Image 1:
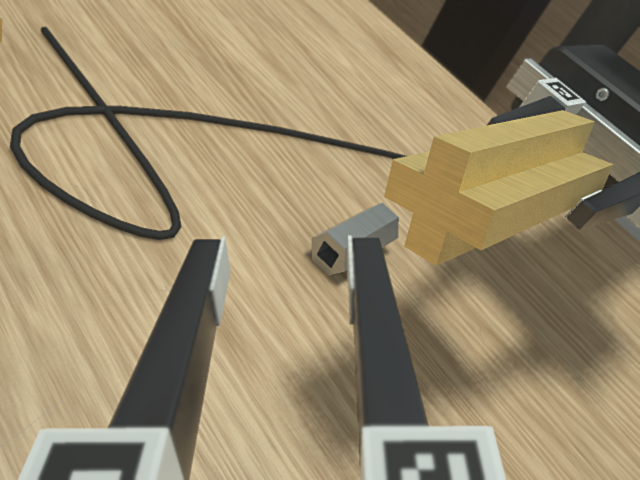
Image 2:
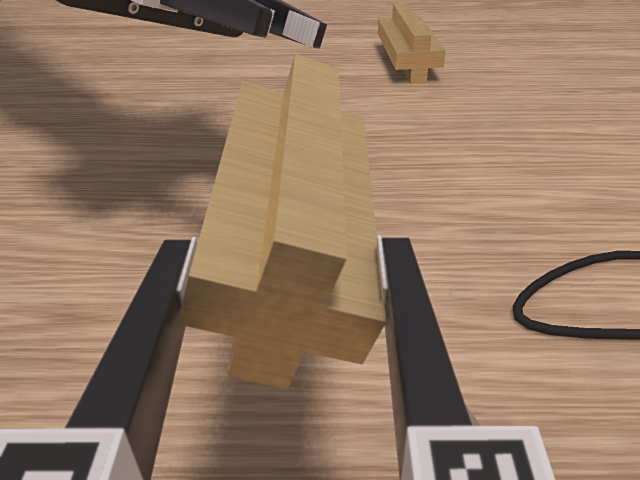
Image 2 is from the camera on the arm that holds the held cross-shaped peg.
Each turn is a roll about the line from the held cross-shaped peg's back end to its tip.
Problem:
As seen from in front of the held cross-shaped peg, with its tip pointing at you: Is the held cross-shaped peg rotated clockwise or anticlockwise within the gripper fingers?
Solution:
anticlockwise

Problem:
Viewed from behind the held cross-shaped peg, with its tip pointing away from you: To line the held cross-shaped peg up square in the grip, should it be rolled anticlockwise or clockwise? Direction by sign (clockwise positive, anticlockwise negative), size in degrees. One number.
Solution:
-19

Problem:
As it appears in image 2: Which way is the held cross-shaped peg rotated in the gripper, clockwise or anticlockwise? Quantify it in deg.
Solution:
19° clockwise
